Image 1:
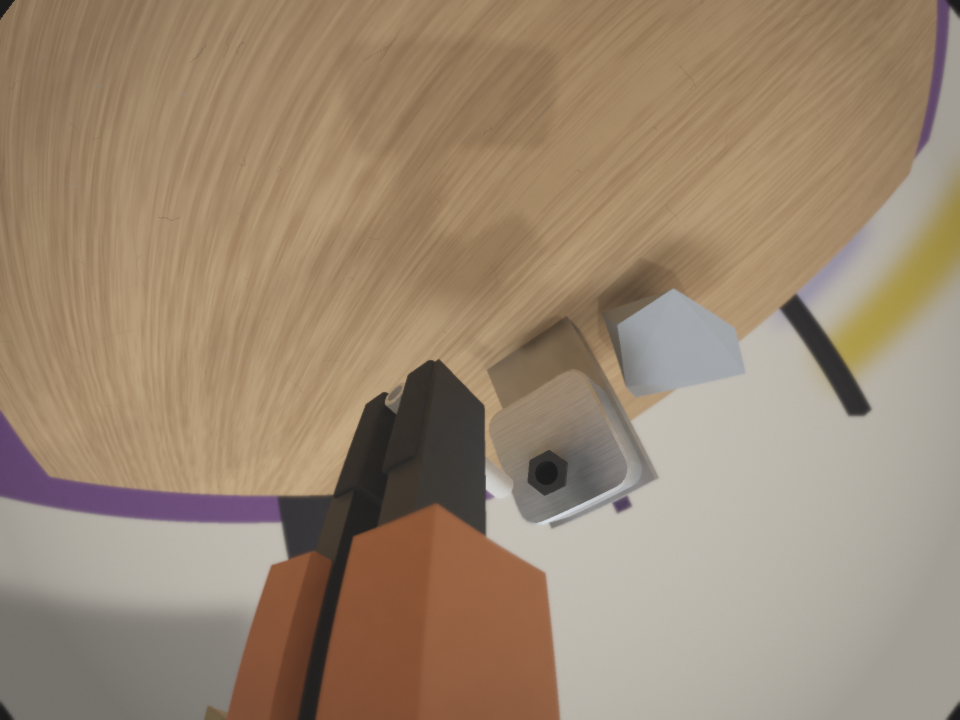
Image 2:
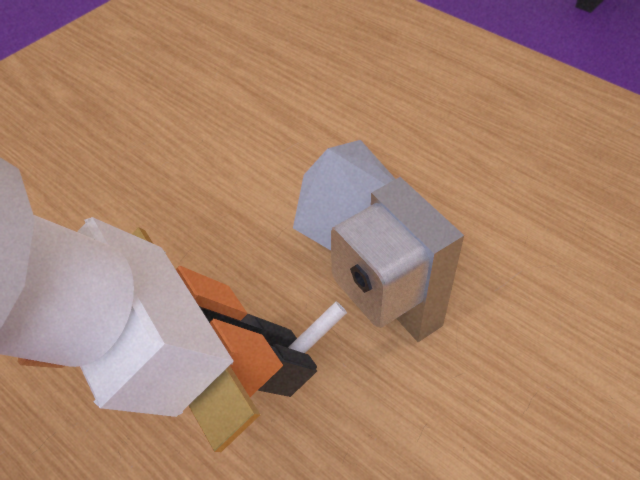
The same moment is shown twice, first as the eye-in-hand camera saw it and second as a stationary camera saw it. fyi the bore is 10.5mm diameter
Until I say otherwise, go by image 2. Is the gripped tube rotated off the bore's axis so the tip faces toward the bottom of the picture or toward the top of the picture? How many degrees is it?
up, 12°
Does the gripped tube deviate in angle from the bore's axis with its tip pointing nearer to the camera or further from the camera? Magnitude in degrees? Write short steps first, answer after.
If it were straight, the gripped tube would be seen about 71° from end-on
It's seen about 101° from end-on
Its rear end leans 101 - 71 = 30° further from the camera, so its tip points nearer to the camera
=> nearer, 30°
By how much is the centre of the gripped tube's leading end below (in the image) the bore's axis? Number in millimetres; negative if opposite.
8.3
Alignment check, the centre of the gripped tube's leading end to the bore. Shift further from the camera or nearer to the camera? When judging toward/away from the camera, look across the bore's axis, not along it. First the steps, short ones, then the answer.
Image 2: tip at [341, 307], bore at [359, 279]
Image 1: tip at [503, 487], bore at [546, 472]
Let g be the gap along the axis, d the offset away from image 2's camera, and s the offset downward in image 2
s ≈ 8.3 mm
In image 2 it looks 17.3 mm out along the axis: 0.93 g + 0.36 d = 17.3
In image 1 it looks 6.3 mm across the axis (down is positive): -1.0 d - 0.03 s = 6.3
Solving: g = 21.1 mm, d = -6.5 mm
=> further
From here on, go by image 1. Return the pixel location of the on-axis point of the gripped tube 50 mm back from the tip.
[411, 408]
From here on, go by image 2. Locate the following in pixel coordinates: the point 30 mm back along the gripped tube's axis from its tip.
[304, 342]
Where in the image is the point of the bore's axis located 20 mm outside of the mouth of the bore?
[332, 295]
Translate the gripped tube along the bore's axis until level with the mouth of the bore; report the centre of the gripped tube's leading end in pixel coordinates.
[370, 289]
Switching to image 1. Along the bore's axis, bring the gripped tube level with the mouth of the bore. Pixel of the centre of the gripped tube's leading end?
[527, 486]
